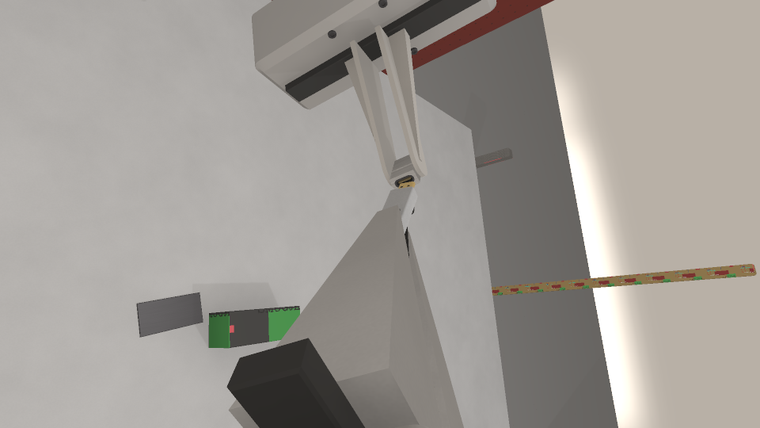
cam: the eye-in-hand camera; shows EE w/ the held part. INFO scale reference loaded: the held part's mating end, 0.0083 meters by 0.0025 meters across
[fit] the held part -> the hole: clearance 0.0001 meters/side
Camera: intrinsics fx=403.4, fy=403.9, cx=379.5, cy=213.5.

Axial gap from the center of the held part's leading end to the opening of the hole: 3 mm

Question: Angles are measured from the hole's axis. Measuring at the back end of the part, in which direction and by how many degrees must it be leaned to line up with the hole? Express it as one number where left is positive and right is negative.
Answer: -6.5°

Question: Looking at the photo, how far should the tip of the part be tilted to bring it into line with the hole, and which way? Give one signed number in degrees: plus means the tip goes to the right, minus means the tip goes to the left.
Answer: -6.5°
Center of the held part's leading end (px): (407, 184)

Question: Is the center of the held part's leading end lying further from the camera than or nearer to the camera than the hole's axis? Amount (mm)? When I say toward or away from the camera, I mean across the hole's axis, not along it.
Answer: Nearer, 1 mm
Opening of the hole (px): (404, 181)
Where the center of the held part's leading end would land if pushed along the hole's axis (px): (408, 181)

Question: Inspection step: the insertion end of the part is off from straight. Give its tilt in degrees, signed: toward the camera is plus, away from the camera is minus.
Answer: 12.0°

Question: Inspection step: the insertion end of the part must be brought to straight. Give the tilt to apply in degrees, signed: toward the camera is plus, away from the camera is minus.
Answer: -12.0°
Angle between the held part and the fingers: 21.9°
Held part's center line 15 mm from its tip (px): (399, 203)

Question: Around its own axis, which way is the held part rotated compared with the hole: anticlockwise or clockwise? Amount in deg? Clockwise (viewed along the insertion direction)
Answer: Clockwise, 6.8°

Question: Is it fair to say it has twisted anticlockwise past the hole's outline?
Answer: No
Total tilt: 13.6°
